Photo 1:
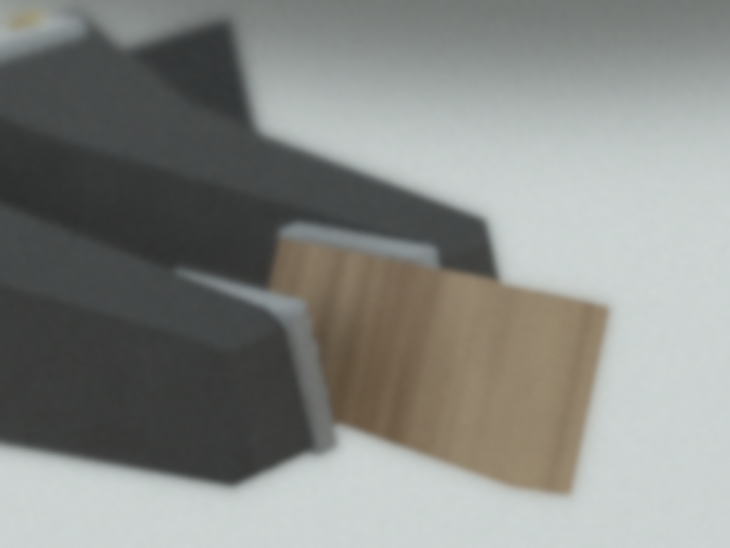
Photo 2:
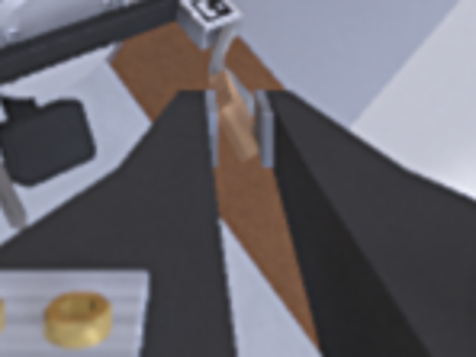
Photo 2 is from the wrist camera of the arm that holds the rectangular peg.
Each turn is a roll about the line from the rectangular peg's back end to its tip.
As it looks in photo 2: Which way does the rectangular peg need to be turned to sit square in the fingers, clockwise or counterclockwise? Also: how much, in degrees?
clockwise, 30 degrees

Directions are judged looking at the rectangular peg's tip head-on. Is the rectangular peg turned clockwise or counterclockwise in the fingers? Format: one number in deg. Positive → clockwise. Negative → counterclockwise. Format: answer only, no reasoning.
30

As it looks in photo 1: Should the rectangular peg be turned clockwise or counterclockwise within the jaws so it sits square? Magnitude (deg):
counterclockwise, 30 degrees

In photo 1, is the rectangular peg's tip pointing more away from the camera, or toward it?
toward

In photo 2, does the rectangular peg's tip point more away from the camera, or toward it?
away

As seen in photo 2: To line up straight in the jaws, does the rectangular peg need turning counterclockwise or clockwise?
clockwise
